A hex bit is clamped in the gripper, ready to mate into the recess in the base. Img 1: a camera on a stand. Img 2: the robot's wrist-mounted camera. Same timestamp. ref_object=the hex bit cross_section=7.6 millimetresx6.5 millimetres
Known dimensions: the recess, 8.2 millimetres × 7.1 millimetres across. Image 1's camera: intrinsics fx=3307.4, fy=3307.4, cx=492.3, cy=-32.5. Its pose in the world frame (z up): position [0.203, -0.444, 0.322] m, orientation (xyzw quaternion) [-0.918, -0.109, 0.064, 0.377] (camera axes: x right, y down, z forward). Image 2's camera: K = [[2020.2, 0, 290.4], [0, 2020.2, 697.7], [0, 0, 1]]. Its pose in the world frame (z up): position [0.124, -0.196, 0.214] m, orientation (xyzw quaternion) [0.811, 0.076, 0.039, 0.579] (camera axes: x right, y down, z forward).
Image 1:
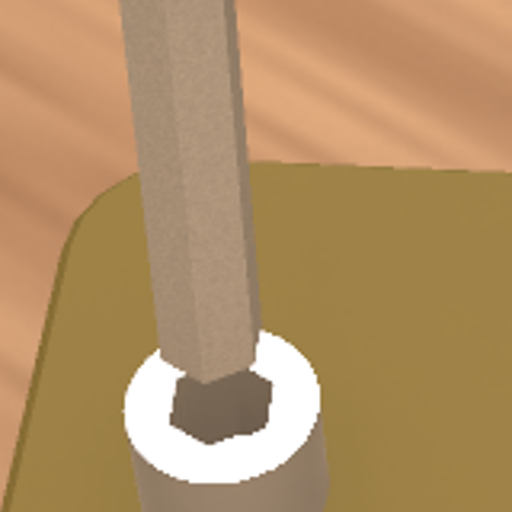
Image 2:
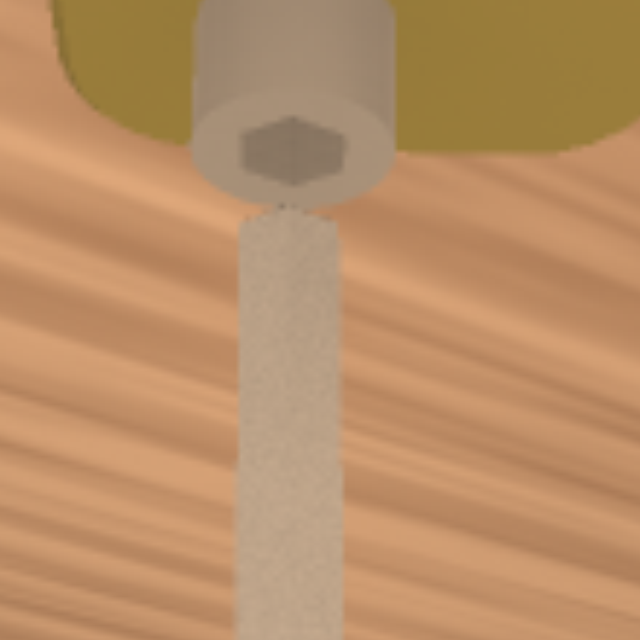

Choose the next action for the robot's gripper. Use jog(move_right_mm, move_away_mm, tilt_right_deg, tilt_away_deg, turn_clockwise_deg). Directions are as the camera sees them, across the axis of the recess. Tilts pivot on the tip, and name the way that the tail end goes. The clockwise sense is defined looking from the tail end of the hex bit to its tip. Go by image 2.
jog(0.1, 0.1, -2, 2, 0)
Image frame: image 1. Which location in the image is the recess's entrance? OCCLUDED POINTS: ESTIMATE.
(221, 403)
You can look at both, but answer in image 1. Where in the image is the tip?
(212, 346)
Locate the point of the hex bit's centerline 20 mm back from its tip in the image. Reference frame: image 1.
(192, 148)
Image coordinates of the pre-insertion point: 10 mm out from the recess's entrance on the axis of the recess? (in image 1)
(208, 314)
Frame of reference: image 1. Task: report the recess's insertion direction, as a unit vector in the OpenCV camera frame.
[0.03, 0.71, 0.71]
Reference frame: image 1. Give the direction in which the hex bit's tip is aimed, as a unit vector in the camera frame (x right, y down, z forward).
[0.01, 0.72, 0.69]
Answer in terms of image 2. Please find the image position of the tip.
(288, 233)
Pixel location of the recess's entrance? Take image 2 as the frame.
(292, 152)
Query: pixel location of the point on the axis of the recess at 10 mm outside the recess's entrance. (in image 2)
(288, 282)
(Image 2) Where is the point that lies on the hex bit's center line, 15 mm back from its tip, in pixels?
(289, 433)
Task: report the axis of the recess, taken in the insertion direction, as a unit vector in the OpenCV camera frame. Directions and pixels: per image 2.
[0.02, -0.94, 0.33]
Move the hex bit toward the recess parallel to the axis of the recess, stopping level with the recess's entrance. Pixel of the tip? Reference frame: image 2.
(291, 151)
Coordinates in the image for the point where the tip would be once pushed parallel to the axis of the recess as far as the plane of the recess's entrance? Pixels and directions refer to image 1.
(220, 402)
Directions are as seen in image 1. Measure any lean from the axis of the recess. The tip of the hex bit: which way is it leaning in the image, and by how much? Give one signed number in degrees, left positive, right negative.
2°
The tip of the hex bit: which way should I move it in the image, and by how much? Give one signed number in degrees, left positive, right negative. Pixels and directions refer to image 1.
-2°
